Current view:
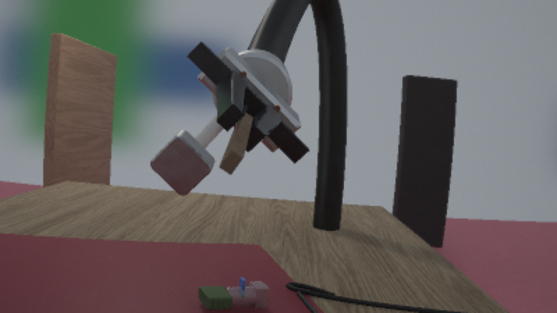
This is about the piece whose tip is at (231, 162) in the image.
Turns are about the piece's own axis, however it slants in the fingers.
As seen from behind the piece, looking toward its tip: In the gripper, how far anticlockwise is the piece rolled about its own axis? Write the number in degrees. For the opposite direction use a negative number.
-11
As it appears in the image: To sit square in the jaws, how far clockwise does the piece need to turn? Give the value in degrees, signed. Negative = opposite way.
+11
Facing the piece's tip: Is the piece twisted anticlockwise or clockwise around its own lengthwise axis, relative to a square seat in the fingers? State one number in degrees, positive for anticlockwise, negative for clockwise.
+11
